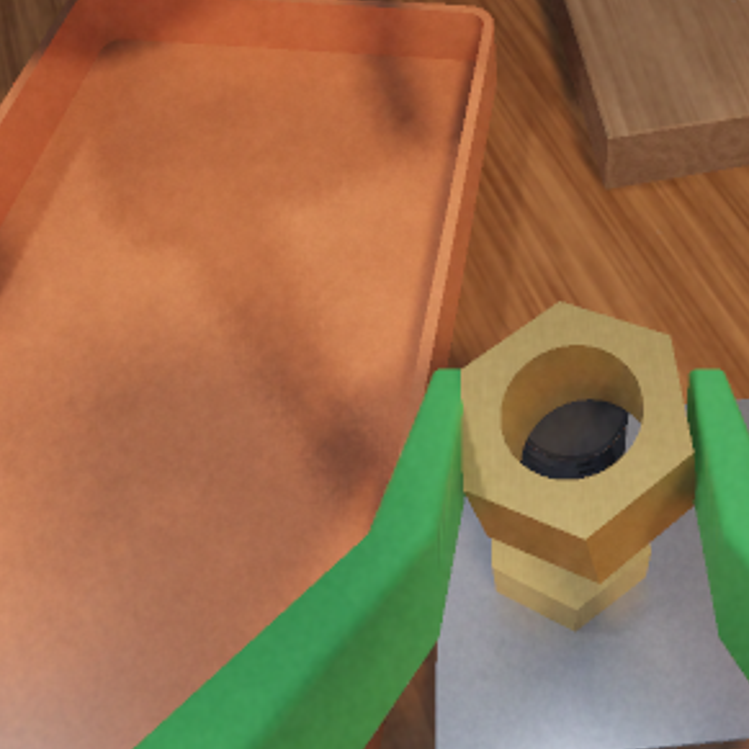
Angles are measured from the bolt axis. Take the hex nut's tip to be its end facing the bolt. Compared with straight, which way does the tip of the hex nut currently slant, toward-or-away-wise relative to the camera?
Toward the camera

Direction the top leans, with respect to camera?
Away from the camera.

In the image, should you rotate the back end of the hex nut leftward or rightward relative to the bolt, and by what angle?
Rightward, 8.4°

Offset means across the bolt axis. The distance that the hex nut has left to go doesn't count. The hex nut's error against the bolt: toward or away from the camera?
Toward

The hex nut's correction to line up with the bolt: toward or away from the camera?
Away

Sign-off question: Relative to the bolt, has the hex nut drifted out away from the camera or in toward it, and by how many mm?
In toward the camera, 8.8 mm

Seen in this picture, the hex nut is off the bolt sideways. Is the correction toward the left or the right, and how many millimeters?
Toward the left, 2.3 mm

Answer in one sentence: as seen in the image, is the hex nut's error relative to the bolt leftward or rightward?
Its error is rightward.
